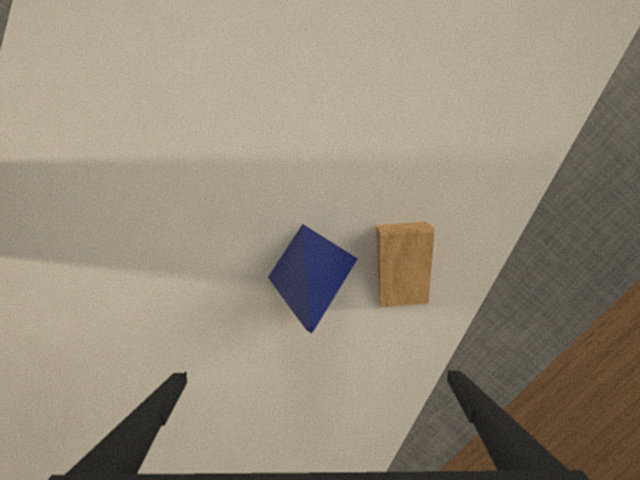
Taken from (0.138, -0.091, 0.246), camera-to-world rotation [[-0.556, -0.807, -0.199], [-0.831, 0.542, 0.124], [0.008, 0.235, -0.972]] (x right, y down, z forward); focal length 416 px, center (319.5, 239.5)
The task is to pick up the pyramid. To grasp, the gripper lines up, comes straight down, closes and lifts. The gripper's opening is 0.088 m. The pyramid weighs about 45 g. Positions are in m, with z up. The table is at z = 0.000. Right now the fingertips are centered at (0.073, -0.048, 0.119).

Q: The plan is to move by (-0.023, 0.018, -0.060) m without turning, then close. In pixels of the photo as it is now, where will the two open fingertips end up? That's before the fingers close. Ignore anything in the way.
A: (224, 362) and (402, 361)

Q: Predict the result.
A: The fingers miss it, and close on air.
